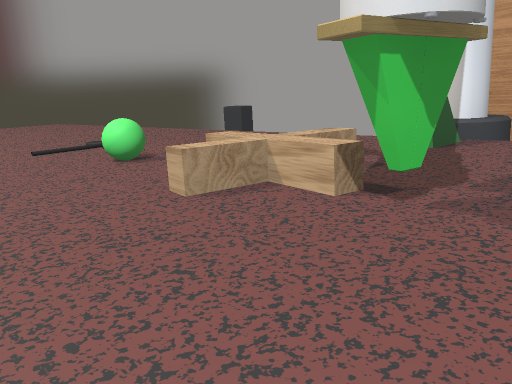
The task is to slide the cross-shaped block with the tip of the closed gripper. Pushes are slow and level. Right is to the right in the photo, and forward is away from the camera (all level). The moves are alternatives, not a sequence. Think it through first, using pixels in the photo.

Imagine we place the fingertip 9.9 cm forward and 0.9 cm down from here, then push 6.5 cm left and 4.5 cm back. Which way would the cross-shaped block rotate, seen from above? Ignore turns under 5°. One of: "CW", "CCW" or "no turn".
Center of mass: [271, 156]
Path: [357, 159] to [265, 175]
Looking along the push, its line passes 2.6 cm left of the center of mass.
Pushing on the left turns it clockwise.
Answer: CW

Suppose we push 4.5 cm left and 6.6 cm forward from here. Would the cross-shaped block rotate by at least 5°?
Center of mass: [271, 156]
Path: [404, 169] to [296, 155]
The line of the push goes through the center of mass.
That leaves almost no lever to turn it.
Answer: No.

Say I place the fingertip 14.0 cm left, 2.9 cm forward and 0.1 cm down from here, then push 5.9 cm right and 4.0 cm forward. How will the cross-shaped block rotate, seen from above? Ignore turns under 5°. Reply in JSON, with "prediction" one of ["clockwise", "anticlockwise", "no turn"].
Center of mass: [271, 156]
Path: [127, 175] to [239, 159]
Looking along the push, its line passes 0.4 cm right of the center of mass.
That leaves almost no lever to turn it.
Answer: {"prediction": "no turn"}

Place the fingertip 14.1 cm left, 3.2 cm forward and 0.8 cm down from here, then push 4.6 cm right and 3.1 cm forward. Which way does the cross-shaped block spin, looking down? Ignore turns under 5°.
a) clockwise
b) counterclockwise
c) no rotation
Center of mass: [271, 156]
Path: [128, 187] to [216, 173]
Looking along the push, its line passes 0.1 cm right of the center of mass.
That leaves almost no lever to turn it.
Answer: c

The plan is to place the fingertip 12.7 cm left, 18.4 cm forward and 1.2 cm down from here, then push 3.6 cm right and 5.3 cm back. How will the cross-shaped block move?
Center of mass: [271, 156]
Path: [194, 155] to [231, 162]
Looking along the push, its line passes 0.1 cm right of the center of mass.
That leaves almost no lever to turn it.
Answer: It slides along with almost no turn.

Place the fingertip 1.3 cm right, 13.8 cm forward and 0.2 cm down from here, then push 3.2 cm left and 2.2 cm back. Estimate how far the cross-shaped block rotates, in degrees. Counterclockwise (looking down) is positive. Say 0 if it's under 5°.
Center of mass: [271, 156]
Path: [362, 142] to [326, 147]
The line of the push goes through the center of mass.
That leaves almost no lever to turn it.
Answer: 0
